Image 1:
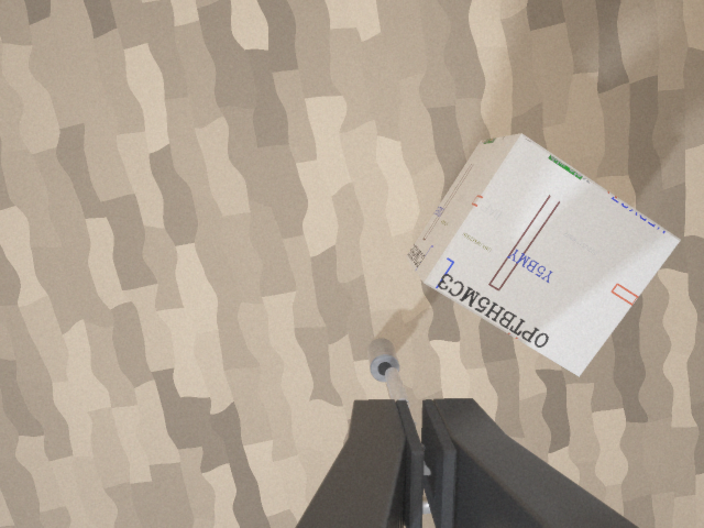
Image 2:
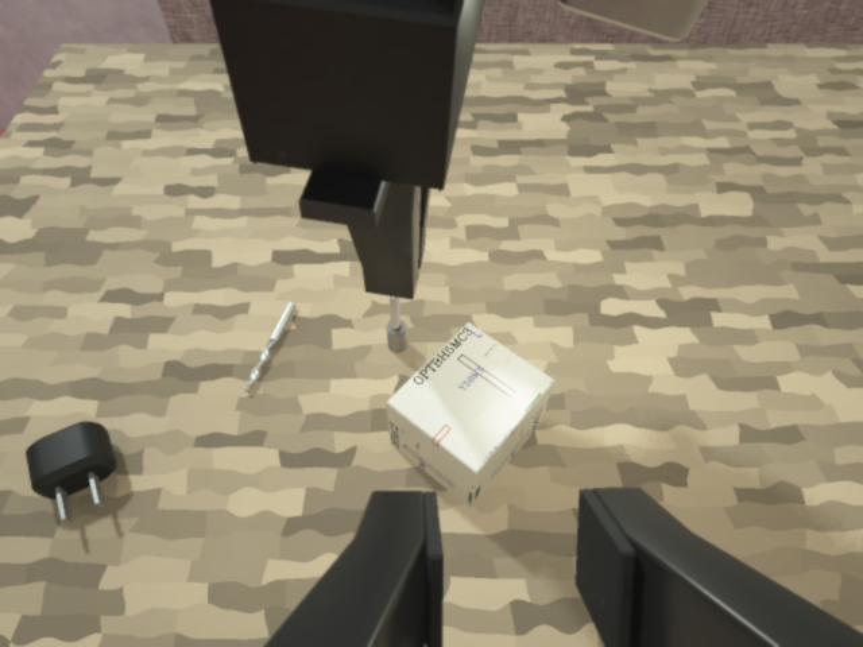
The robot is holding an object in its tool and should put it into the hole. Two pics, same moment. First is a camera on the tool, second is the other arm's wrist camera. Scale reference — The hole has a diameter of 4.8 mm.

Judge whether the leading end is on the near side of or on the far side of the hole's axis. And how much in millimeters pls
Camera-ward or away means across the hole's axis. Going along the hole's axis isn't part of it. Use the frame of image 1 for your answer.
0.7 mm to the far side

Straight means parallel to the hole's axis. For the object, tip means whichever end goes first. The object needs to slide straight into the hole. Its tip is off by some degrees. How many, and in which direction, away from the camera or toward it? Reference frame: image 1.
2 degrees, away from the camera.

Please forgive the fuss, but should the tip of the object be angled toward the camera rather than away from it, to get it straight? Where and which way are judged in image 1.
Yes

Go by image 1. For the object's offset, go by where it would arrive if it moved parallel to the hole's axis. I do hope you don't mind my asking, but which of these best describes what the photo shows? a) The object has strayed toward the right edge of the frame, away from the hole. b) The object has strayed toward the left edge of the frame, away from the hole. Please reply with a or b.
a

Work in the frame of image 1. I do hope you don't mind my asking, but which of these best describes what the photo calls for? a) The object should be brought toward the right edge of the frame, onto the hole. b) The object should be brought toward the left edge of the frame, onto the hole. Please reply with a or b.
b
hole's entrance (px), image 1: [385, 368]
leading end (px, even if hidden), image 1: [391, 373]
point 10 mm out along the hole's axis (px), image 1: [387, 382]
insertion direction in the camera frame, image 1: [-0.02, -0.20, 0.98]
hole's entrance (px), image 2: [396, 326]
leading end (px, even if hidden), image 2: [394, 325]
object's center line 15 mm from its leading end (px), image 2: [394, 307]
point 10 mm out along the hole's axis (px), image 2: [395, 314]
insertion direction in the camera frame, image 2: [-0.01, 0.59, 0.81]
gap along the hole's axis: 3.3 mm
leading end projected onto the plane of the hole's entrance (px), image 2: [395, 329]
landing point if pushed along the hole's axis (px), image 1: [390, 369]

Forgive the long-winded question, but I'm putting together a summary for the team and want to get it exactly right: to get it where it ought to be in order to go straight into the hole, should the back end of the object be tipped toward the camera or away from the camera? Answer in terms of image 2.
Away
